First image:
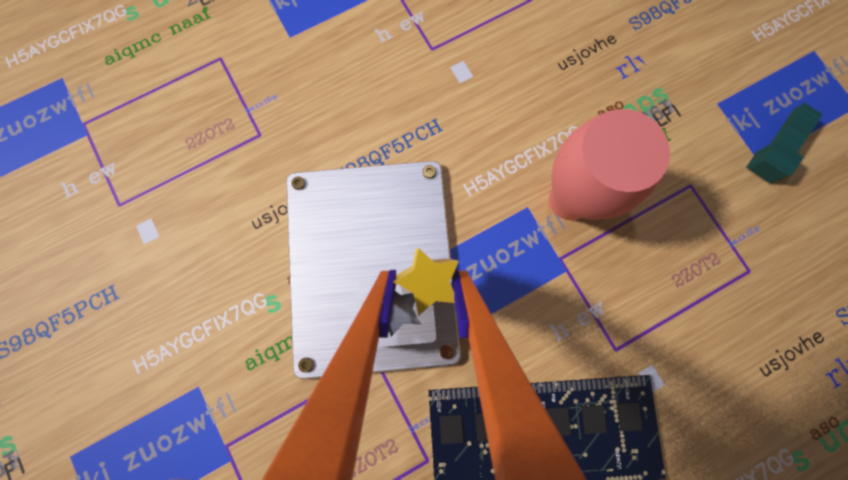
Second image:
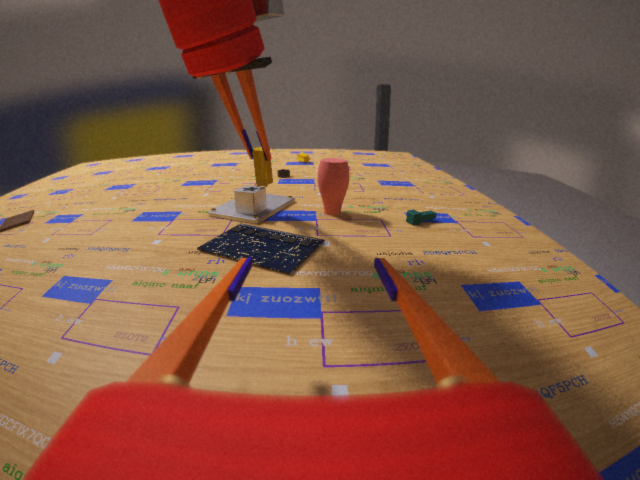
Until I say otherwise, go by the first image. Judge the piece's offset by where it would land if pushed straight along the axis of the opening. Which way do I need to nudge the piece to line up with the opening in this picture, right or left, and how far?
Left, 9.5 mm

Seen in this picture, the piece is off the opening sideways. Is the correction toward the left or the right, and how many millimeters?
Toward the left, 9.5 mm

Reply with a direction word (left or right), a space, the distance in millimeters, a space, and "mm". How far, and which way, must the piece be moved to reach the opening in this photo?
left 9.5 mm

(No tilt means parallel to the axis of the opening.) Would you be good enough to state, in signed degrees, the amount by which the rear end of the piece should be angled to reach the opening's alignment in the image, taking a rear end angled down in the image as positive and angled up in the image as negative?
-10°

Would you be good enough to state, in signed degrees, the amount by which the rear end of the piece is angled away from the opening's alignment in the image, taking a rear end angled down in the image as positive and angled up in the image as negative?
+10°

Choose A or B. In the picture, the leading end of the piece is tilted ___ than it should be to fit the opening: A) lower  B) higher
B

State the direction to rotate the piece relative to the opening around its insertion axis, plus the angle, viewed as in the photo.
counterclockwise, 5°

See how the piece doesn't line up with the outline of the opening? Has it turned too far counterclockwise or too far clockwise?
clockwise

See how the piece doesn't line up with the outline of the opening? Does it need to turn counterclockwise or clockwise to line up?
counterclockwise

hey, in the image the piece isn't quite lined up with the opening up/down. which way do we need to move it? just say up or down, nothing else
down

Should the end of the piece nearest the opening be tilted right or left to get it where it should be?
right

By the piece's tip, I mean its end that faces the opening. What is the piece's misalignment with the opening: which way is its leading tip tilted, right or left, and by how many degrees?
Left, 2 degrees

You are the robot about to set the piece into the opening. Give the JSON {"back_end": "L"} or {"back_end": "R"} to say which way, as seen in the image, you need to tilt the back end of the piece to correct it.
{"back_end": "L"}
